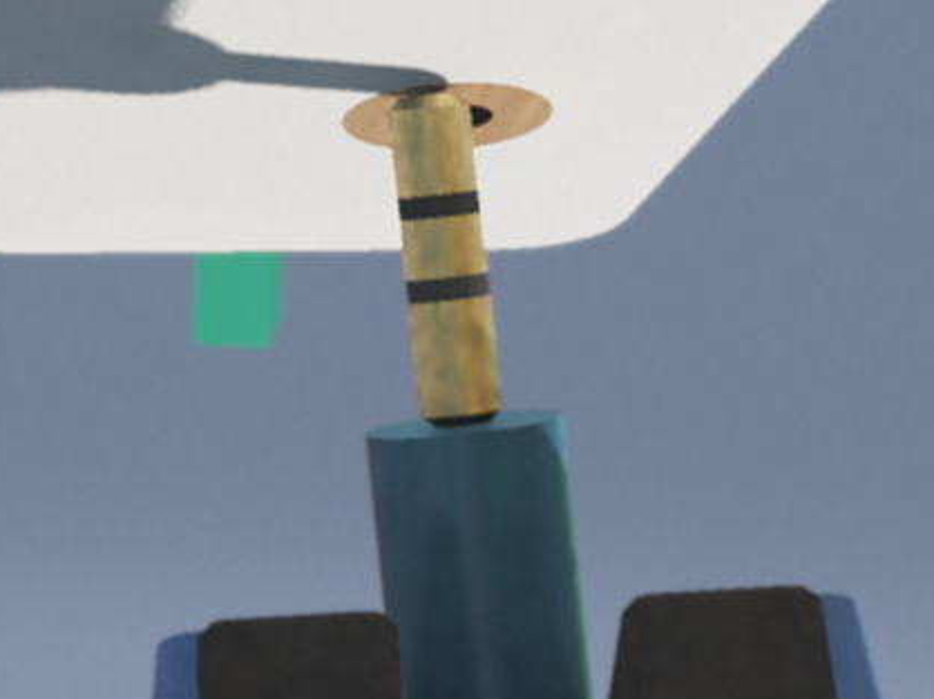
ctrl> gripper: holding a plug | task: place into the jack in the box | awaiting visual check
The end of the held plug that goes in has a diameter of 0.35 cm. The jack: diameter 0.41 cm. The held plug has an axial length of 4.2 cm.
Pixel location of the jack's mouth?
(447, 117)
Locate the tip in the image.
(426, 95)
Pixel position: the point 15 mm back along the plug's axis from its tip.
(465, 447)
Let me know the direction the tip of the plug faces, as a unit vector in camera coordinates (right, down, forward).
[-0.11, -0.99, 0.07]
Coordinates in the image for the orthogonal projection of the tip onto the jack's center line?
(448, 128)
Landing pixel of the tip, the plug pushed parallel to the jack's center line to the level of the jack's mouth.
(426, 84)
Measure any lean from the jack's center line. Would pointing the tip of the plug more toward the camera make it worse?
Yes
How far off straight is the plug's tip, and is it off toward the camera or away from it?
18°, toward the camera
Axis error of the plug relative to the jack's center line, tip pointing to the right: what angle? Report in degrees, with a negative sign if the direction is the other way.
-2
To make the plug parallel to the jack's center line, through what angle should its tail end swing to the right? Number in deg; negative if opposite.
-2
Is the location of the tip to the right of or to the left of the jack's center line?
left
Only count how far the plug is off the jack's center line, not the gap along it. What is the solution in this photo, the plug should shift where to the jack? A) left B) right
B
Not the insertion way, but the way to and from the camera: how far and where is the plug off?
4.7 mm too close to the camera
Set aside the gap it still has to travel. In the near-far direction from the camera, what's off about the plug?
It's too near the camera.
